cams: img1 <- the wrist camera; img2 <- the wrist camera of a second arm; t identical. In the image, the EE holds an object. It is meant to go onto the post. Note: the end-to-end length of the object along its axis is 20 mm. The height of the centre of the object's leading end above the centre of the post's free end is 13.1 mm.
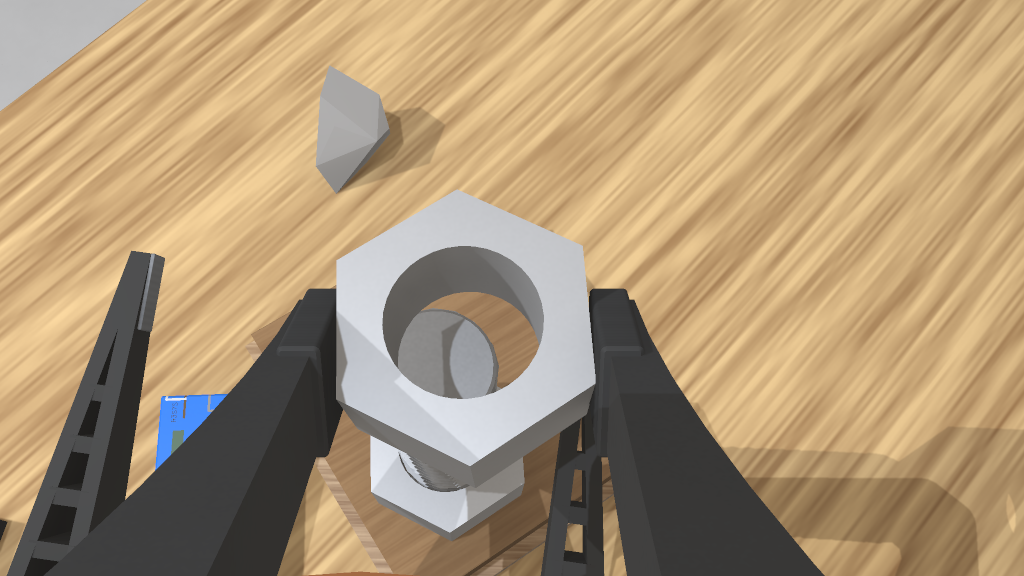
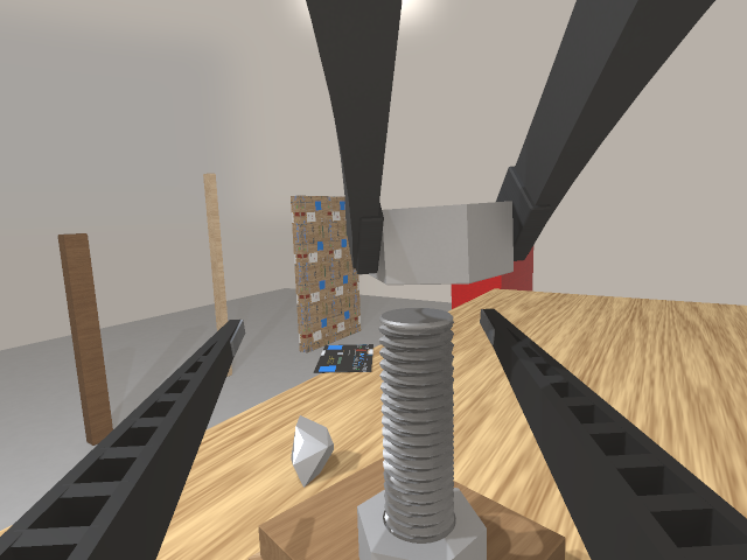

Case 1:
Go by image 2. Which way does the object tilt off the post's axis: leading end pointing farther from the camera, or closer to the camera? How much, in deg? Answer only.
Farther, 1 degree

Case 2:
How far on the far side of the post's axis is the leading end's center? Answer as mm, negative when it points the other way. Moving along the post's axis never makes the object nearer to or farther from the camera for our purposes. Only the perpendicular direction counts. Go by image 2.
-0.4

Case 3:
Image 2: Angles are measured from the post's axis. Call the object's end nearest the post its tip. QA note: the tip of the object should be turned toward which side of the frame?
Left

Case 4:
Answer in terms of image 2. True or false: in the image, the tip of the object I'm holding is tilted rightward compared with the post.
True
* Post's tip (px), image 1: (434, 366)
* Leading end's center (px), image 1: (469, 358)
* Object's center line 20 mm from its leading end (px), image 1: (463, 321)
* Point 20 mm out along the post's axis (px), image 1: (429, 332)
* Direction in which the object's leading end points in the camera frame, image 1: [0.00, 0.36, 0.93]
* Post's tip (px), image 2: (415, 315)
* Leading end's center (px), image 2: (437, 273)
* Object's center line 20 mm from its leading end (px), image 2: (434, 207)
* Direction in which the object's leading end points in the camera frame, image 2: [0.07, 0.98, 0.16]
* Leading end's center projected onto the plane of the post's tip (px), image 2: (438, 315)
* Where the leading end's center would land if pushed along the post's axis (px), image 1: (469, 378)

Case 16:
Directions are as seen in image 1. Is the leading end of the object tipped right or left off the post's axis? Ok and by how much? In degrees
Right, 2 degrees

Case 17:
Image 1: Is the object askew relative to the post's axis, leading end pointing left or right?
Right
